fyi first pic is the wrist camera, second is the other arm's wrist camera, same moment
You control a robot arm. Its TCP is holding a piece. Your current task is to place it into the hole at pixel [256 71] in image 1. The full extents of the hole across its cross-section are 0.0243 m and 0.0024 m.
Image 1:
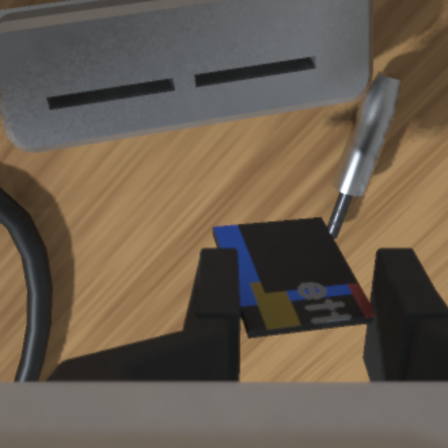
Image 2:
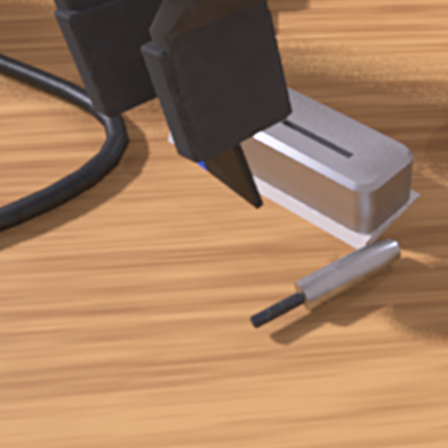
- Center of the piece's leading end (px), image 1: x=267, y=225
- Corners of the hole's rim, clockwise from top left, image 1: x=194, y=74, x=315, y=55, x=316, y=68, x=195, y=87
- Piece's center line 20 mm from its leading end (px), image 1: x=294, y=284
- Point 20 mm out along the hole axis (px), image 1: x=282, y=93
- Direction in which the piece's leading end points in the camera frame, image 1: [-0.21, -0.65, 0.73]
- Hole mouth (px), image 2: x=316, y=138
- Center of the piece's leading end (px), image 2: x=228, y=182
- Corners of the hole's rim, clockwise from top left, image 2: x=280, y=122, x=286, y=119, x=354, y=154, x=348, y=158
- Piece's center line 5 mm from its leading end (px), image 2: x=222, y=169
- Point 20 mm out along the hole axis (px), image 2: x=314, y=74
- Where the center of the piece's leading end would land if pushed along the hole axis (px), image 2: x=230, y=193
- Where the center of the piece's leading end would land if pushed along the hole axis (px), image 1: x=263, y=219
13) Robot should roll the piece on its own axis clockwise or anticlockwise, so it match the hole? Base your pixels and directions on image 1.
anticlockwise
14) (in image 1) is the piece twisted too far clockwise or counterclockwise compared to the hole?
clockwise
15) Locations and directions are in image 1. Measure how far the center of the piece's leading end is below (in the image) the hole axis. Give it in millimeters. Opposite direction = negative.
31.1
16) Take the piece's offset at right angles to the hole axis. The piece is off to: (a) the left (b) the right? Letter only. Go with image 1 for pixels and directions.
b
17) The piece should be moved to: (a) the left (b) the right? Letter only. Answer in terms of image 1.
a
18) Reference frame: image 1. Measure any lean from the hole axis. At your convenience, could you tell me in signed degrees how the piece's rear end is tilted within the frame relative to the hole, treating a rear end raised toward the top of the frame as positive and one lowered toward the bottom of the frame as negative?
-13°
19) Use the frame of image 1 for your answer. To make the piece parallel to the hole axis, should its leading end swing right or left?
Right
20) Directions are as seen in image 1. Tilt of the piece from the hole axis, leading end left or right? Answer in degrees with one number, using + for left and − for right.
2
